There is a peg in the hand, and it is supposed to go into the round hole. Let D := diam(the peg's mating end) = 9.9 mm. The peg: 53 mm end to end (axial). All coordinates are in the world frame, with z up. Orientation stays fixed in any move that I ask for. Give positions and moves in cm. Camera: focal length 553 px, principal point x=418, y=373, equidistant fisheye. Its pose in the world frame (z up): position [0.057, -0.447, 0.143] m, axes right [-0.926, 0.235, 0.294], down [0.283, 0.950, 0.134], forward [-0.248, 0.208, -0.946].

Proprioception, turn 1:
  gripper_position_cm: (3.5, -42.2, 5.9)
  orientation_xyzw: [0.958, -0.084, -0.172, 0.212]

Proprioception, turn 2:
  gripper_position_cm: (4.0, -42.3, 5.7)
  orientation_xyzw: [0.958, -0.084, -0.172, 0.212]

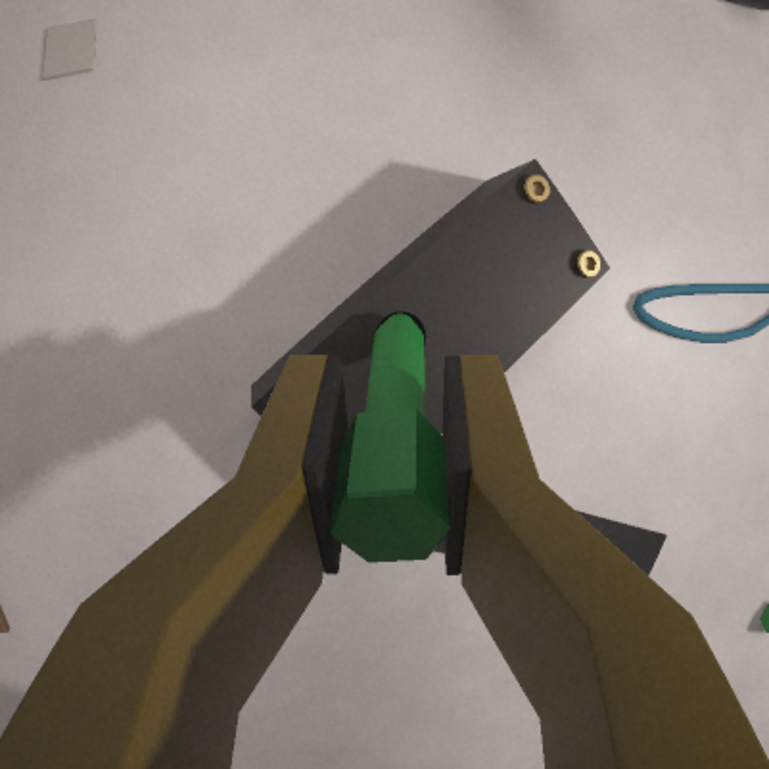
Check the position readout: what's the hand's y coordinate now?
-42.3
